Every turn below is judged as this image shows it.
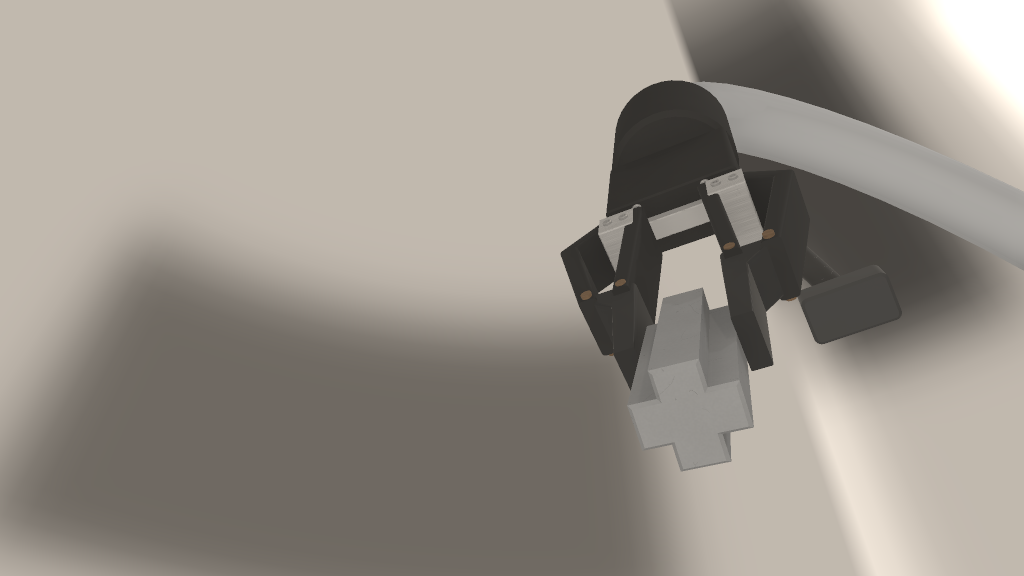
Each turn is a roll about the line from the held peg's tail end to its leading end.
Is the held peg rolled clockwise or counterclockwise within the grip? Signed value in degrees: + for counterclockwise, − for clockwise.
-3
